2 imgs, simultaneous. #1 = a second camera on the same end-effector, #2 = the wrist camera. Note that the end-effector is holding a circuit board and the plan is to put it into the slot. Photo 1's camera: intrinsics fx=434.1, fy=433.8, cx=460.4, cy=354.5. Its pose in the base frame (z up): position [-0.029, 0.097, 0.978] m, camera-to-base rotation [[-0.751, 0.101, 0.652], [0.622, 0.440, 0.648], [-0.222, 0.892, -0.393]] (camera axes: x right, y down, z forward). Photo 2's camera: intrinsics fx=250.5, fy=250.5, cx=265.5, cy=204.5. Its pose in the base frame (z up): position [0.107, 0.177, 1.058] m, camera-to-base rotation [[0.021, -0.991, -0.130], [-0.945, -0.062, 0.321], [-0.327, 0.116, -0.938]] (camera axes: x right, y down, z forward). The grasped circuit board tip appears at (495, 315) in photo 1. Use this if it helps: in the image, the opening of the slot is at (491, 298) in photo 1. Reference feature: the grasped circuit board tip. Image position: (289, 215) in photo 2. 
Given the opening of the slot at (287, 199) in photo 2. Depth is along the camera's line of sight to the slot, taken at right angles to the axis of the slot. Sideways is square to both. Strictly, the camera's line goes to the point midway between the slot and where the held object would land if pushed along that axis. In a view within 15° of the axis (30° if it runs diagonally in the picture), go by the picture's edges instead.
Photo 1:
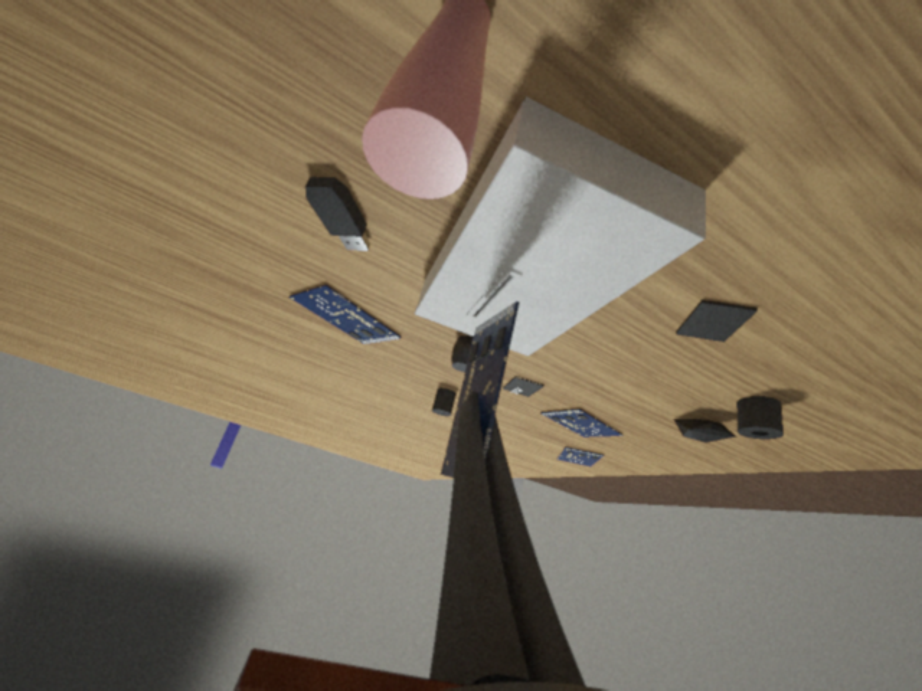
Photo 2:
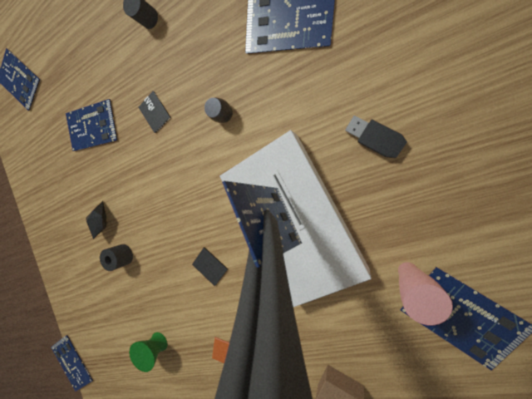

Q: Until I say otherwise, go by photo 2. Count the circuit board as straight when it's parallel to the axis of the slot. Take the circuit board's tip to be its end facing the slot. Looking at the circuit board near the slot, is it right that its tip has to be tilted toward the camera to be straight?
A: No
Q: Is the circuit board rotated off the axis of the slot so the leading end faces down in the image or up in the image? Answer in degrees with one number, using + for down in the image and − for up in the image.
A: 8
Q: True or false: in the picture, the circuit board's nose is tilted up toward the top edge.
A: False
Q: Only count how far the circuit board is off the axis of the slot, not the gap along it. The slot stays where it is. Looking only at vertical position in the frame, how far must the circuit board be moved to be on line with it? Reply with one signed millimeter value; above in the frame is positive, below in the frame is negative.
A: +10.5 mm
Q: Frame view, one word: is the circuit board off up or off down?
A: down
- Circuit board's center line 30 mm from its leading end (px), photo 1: (479, 383)
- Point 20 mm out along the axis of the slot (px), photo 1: (482, 336)
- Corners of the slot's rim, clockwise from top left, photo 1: (509, 275), (513, 277), (476, 317), (472, 316)
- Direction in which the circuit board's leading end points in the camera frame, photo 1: [0.23, -0.94, 0.26]
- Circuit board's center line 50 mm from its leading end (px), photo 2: (257, 220)
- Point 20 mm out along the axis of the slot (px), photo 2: (280, 202)
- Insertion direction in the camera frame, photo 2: [0.33, -0.12, 0.94]
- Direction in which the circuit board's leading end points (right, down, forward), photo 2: [0.41, -0.01, 0.91]
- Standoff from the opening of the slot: 13.8 mm
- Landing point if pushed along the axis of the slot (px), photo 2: (293, 212)
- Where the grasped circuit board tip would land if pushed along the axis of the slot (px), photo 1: (501, 288)
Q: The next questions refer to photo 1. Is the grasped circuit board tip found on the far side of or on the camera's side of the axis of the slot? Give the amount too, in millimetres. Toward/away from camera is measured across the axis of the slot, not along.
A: Camera's side, 9.9 mm
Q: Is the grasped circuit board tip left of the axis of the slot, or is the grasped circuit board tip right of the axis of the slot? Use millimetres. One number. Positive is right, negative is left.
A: 3.6
